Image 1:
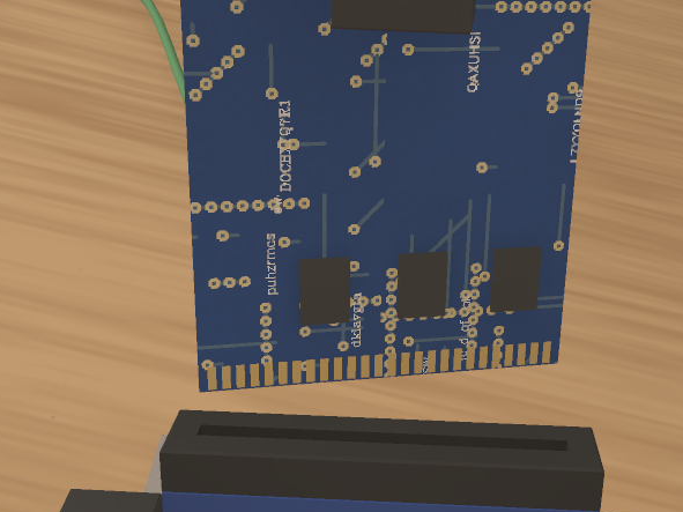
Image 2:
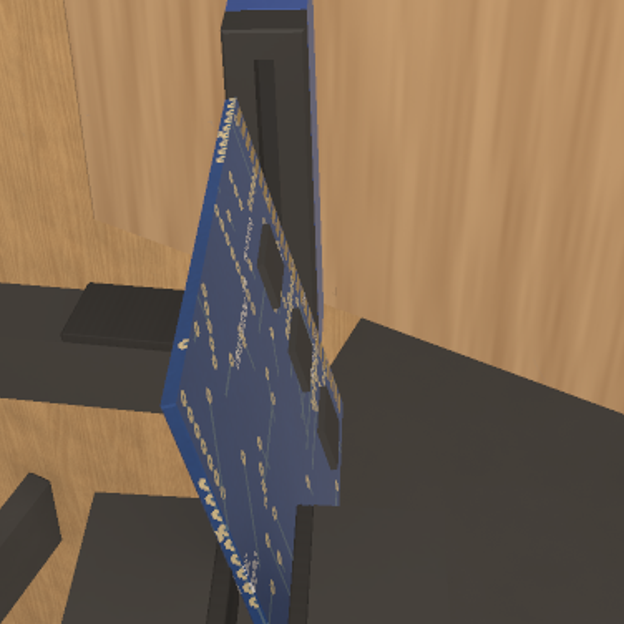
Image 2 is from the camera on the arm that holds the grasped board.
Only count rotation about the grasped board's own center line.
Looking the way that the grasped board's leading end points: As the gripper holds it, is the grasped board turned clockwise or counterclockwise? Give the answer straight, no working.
counterclockwise

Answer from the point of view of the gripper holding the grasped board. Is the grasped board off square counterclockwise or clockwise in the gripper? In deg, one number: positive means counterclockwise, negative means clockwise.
18

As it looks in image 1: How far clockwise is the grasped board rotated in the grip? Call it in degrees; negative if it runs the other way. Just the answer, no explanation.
-18

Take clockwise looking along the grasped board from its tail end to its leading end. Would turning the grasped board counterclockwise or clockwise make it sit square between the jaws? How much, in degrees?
18° clockwise
